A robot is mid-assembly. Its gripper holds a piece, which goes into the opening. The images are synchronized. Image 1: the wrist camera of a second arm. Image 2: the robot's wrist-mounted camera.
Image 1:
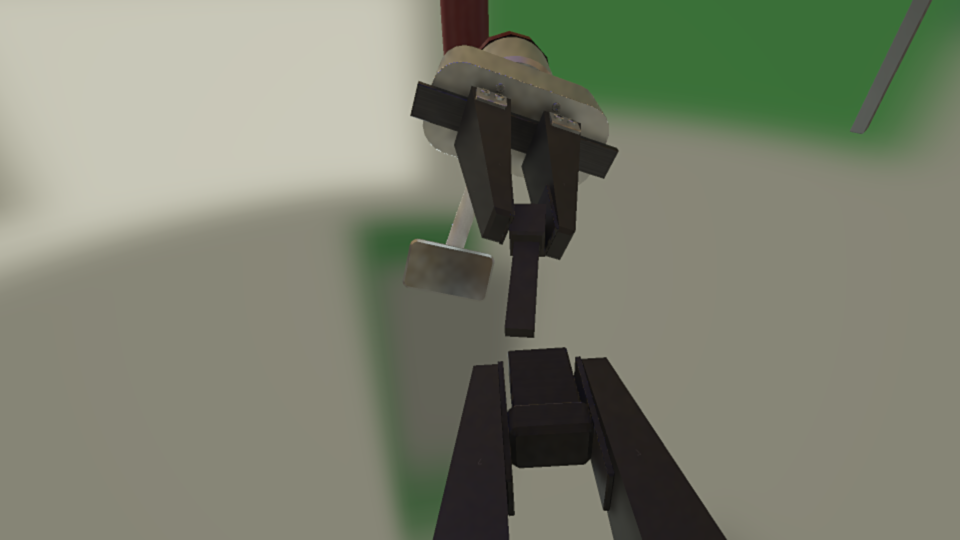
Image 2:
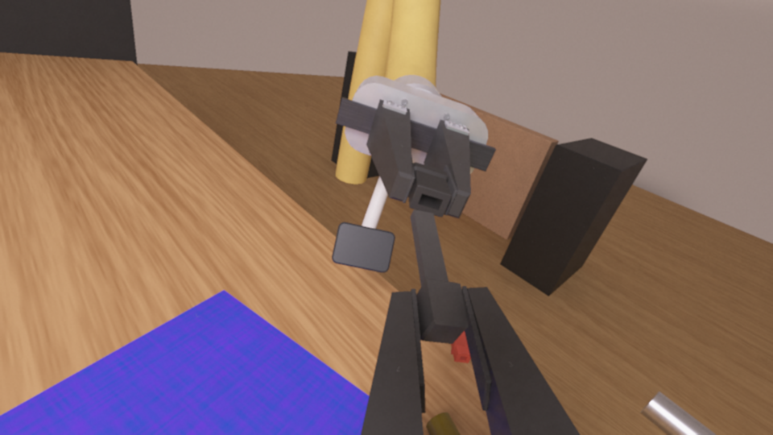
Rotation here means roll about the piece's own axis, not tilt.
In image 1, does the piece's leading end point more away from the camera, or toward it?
Toward
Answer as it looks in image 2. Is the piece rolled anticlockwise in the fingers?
No
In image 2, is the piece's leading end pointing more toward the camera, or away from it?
Away
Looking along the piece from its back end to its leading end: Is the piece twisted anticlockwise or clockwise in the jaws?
Clockwise
